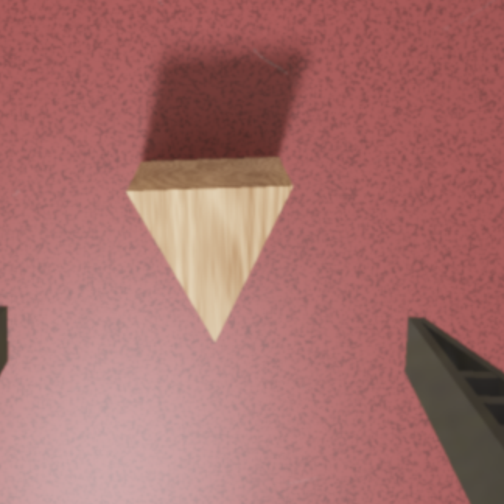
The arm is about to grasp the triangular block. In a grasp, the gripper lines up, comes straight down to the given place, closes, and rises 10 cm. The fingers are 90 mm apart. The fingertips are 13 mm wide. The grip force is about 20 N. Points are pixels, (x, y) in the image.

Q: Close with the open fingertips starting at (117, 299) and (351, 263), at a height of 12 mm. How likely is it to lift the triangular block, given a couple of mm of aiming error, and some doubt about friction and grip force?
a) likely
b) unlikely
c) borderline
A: c
